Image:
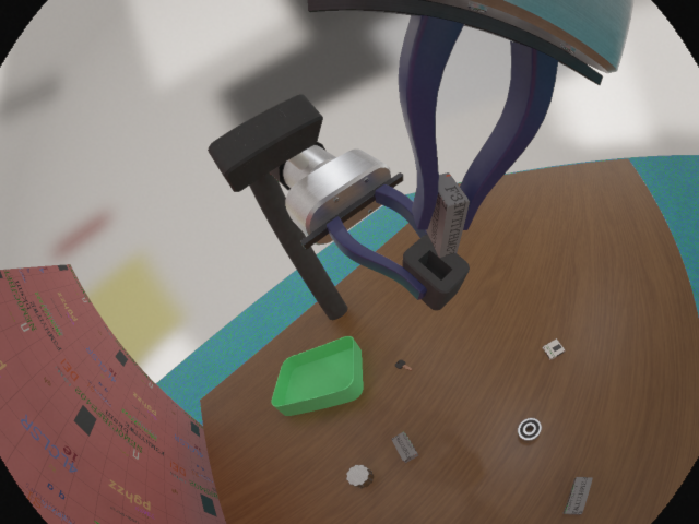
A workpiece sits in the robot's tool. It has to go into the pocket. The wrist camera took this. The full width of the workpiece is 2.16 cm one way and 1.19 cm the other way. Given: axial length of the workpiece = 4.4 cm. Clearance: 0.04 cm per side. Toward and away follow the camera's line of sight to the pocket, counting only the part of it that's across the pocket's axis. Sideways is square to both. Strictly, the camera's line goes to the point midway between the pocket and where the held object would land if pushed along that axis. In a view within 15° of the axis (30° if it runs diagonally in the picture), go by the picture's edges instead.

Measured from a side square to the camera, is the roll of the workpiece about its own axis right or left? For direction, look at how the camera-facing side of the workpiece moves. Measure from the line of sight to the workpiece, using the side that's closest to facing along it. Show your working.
Across its tip, its midline runs from (432, 243) to (449, 238)
Square to the camera, that would run from (431, 239) to (450, 242)
So it's rolled about 31° right
Answer: Right

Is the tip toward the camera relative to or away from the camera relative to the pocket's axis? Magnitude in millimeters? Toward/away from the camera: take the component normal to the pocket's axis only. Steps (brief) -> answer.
Tip at (441, 241), pocket at (435, 264)
Gap along the axis ≈ 28.0 mm
Pushed straight in, it lands at (435, 264)
Its miss has a component of 0.4 px away from the camera
Scale that way ≈ 1.21 px/mm
Offset = 0.4 / 1.21 = 0.3 mm
Answer: Away, 0.3 mm

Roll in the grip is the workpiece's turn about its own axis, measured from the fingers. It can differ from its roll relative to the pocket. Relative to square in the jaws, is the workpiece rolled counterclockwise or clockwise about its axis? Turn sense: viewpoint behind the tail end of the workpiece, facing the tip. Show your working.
Across its tip, its midline runs from (432, 243) to (449, 238)
Square in the fingers, that would run from (431, 242) to (450, 240)
So it's rolled about 10° counterclockwise
Answer: Counterclockwise

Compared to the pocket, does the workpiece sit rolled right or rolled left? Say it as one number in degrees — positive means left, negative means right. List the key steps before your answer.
Across its tip, its midline runs from (432, 243) to (449, 238)
Matched to the pocket, that would run from (434, 247) to (447, 235)
So it's rolled about 27° left
Answer: 27

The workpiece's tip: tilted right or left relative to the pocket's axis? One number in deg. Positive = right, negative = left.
3
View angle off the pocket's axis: 31 deg
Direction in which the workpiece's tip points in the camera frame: [0.21, 0.50, 0.84]
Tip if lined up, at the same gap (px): (441, 241)
